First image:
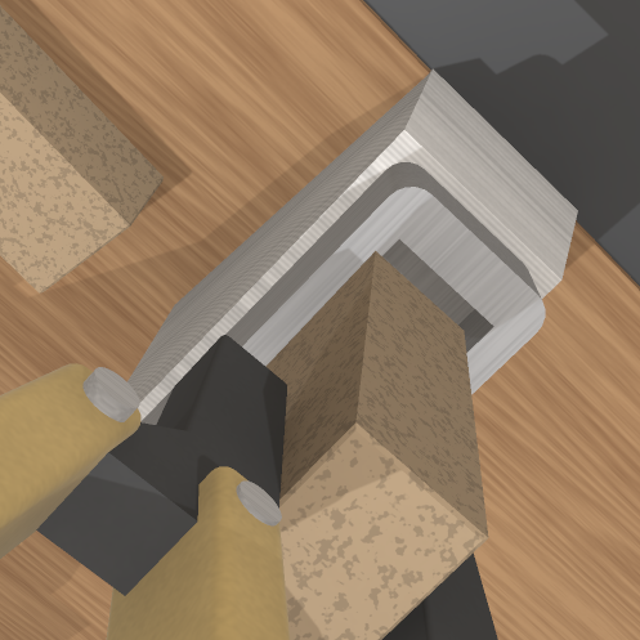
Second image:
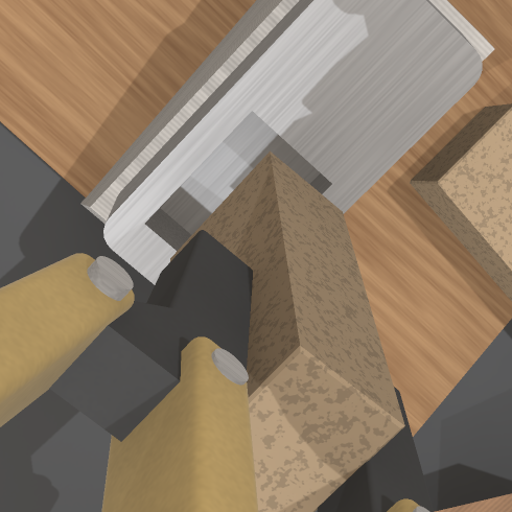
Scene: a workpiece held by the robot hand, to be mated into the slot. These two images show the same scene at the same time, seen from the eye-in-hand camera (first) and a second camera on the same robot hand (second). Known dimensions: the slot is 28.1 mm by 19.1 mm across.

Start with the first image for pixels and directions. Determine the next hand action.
Swing the workpiece's tail end 3° right and 3° away from the camera, pivoting on its tip. Shift the workpiece 3.1 mm right and 2.8 mm away from the camera. Then push it straight in.
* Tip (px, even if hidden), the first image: (357, 355)
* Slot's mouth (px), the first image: (379, 350)
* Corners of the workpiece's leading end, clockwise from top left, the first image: (375, 254), (459, 329), (339, 451), (256, 379)
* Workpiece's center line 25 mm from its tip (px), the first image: (349, 417)
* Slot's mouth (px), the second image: (238, 203)
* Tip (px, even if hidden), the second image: (256, 234)
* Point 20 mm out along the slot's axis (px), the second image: (233, 243)
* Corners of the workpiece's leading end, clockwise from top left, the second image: (270, 153), (338, 211), (243, 310), (173, 257)
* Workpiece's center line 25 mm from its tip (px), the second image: (262, 299)
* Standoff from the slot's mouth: 8.6 mm
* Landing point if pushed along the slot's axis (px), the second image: (257, 217)
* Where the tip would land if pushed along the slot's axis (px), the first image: (356, 334)

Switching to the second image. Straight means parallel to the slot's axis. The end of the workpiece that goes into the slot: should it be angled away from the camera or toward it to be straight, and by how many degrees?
Away from the camera, 3°

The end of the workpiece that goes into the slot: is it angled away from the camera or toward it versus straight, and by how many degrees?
Toward the camera, 3°
